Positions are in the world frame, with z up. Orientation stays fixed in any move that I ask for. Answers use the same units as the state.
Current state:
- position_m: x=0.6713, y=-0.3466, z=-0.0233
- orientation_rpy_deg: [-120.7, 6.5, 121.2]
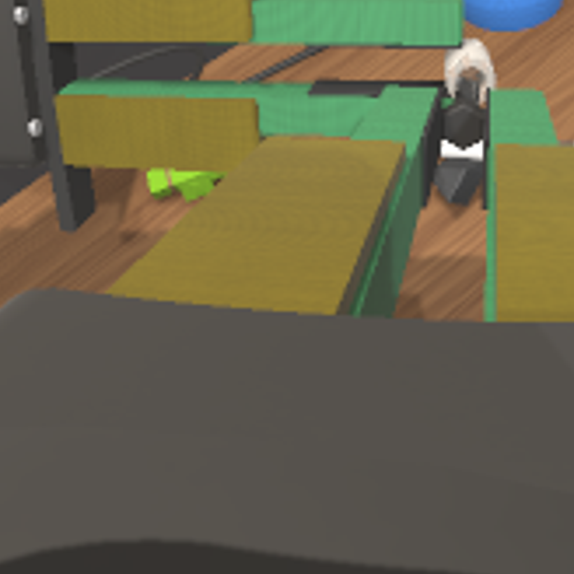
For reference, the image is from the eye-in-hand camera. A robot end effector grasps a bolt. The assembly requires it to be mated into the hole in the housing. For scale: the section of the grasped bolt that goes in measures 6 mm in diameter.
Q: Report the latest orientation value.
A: [-120.7, 6.5, 121.2]
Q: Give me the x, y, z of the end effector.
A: x=0.6713, y=-0.3466, z=-0.0233
